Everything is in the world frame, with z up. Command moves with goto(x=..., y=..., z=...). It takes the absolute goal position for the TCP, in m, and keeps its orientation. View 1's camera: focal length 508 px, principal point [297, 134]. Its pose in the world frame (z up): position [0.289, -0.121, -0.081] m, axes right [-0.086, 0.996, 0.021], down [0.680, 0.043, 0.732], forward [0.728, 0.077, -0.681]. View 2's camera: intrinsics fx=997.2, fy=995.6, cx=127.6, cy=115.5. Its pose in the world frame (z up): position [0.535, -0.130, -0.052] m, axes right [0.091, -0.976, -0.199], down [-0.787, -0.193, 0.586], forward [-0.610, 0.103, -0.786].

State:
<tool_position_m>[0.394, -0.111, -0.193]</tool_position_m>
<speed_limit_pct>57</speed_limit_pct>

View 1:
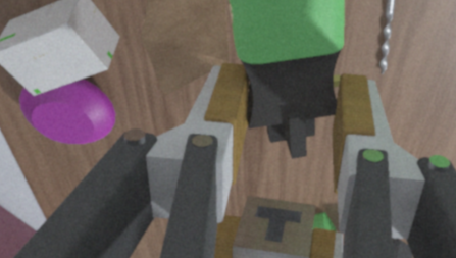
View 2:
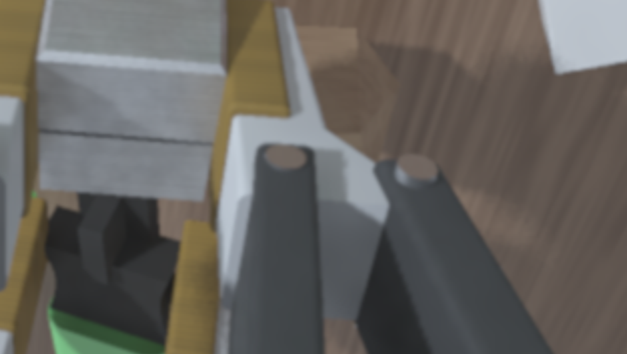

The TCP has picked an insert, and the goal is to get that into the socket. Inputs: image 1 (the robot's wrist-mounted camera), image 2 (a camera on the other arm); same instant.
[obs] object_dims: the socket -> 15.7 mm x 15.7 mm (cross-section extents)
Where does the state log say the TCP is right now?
[0.394, -0.111, -0.193]
